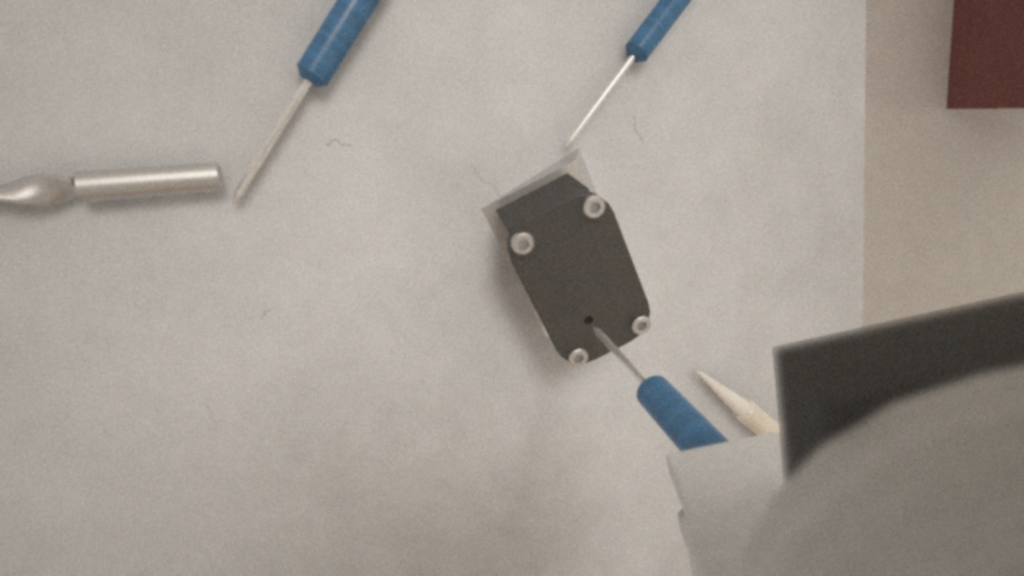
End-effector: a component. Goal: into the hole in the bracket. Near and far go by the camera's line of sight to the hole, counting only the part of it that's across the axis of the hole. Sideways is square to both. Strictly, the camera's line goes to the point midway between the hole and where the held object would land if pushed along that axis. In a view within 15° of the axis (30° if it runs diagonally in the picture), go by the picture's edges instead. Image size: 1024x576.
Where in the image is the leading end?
(593, 327)
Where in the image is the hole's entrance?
(588, 320)
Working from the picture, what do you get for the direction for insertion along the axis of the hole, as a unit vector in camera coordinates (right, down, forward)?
[-0.20, -0.40, 0.89]
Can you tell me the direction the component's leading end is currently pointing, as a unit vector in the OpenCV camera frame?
[-0.23, -0.32, 0.92]
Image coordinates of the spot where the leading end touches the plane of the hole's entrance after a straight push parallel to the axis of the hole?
(588, 320)
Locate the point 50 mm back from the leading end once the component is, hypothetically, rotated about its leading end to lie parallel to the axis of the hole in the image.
(663, 425)
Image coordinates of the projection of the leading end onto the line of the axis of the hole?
(593, 327)
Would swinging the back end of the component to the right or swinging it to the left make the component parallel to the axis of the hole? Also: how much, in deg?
Left, 4 deg
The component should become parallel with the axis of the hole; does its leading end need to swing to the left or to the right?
Right
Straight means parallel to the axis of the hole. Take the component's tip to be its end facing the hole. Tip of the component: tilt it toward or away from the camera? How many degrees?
Toward, 3°
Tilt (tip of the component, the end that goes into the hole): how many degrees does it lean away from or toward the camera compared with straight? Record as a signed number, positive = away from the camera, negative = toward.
3°
